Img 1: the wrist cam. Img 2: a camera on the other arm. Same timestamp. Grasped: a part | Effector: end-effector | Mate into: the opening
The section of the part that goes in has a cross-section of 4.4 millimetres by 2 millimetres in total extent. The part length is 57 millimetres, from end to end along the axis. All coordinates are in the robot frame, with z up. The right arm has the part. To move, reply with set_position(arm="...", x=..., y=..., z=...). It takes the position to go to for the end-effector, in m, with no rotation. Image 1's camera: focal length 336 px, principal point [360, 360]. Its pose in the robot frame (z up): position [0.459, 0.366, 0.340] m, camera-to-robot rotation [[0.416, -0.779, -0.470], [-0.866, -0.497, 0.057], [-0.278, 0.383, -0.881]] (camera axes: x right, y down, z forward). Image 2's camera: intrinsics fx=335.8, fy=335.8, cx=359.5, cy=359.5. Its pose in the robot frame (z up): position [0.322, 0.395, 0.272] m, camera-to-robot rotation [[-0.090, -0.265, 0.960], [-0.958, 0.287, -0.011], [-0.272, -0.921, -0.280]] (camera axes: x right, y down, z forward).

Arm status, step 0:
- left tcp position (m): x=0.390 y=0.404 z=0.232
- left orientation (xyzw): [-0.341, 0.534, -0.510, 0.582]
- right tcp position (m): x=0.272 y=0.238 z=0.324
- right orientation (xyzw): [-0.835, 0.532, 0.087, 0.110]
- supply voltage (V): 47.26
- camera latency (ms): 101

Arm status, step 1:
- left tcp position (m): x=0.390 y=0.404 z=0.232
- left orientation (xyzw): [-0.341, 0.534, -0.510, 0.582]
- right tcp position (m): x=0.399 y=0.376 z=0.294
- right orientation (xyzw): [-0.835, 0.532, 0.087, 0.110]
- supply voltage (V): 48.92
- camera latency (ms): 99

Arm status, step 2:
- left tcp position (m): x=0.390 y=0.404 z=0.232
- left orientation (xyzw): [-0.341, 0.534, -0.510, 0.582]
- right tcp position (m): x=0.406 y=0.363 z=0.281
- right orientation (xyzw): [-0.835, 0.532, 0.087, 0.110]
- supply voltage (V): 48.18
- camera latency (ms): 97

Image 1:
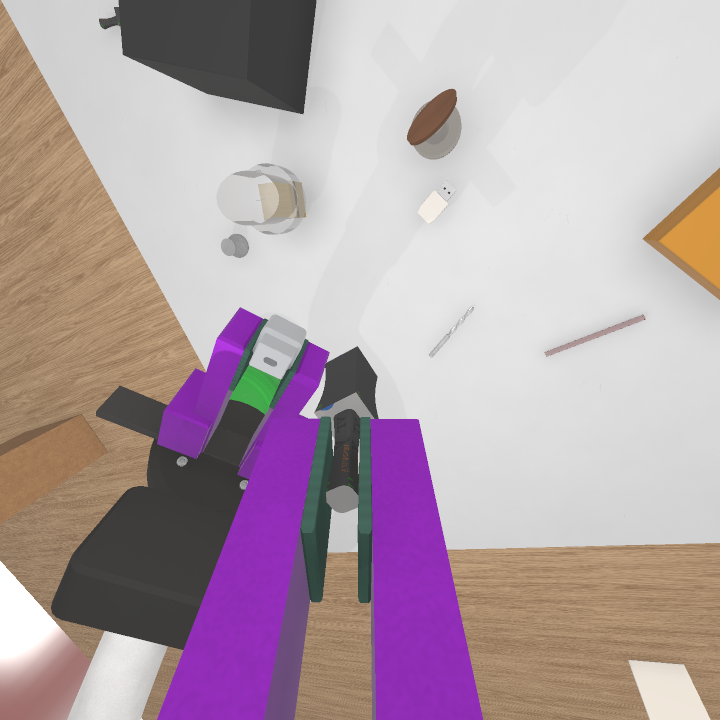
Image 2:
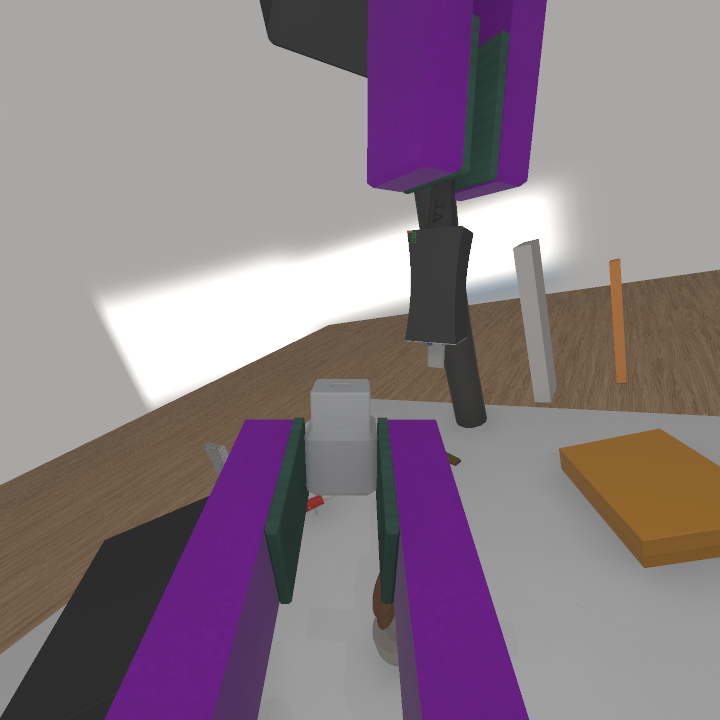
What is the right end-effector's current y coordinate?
0.363

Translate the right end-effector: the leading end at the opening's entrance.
set_position(arm="right", x=0.393, y=0.387, z=0.288)

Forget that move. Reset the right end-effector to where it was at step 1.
set_position(arm="right", x=0.399, y=0.376, z=0.294)

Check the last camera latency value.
97 ms
